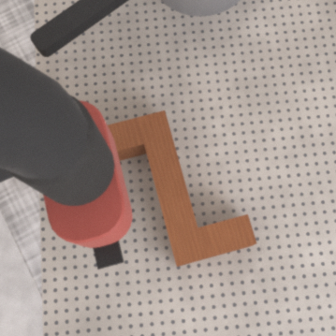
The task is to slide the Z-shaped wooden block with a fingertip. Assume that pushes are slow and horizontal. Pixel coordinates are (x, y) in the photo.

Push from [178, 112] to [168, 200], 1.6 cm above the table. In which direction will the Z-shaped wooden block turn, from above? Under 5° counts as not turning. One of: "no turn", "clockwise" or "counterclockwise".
counterclockwise
